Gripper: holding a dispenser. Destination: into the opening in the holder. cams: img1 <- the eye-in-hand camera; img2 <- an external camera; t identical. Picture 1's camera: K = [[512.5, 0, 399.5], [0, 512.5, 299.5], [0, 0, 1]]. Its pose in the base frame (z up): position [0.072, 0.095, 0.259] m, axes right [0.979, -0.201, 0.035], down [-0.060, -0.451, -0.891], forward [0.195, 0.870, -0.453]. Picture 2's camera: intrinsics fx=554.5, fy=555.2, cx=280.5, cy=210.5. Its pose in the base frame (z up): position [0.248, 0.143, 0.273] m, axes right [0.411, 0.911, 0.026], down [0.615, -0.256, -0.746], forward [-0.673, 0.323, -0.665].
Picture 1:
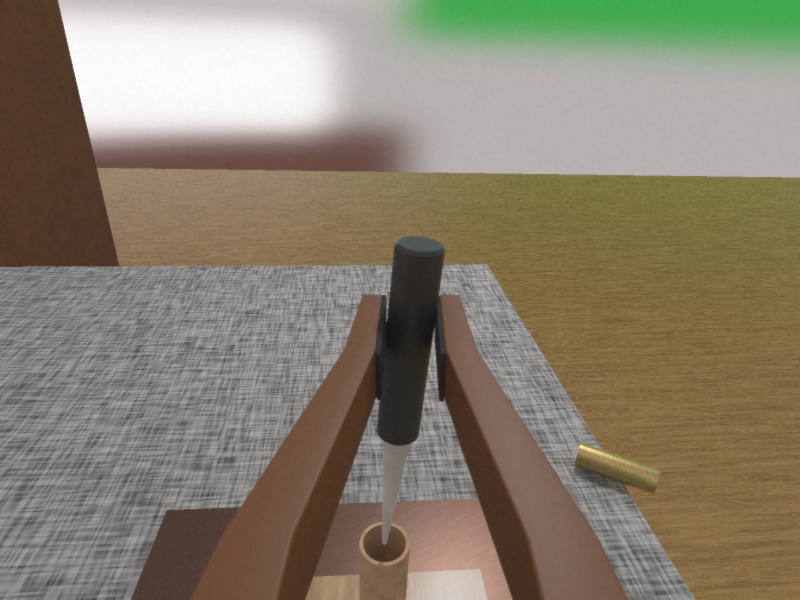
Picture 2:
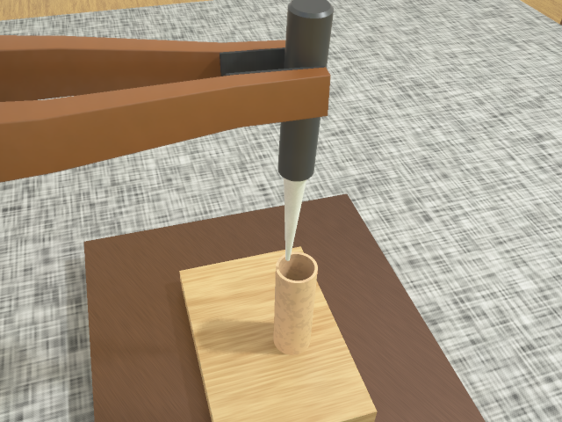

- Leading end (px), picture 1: (384, 542)
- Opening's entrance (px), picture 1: (384, 542)
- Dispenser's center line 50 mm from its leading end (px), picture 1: (397, 435)
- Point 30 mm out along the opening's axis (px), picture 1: (386, 484)
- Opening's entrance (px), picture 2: (296, 267)
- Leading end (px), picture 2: (287, 259)
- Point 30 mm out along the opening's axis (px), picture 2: (300, 217)
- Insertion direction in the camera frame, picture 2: [-0.03, 0.75, 0.67]
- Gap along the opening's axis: 5.9 mm
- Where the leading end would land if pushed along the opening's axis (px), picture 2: (287, 268)
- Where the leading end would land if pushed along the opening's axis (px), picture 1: (384, 553)
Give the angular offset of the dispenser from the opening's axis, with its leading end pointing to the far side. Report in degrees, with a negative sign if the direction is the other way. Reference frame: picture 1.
-1
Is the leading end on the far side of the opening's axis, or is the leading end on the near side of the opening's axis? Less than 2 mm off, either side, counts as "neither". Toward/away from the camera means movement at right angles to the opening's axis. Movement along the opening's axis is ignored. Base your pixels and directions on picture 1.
Near side
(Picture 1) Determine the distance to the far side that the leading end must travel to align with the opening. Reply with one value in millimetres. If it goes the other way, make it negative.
4.4
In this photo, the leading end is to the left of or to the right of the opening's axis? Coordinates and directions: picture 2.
Left
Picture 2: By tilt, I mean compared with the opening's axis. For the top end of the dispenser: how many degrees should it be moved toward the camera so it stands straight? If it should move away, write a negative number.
-3°
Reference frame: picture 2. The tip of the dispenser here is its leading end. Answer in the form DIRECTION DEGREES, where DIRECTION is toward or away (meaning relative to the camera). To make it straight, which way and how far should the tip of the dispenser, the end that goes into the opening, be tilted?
toward 3
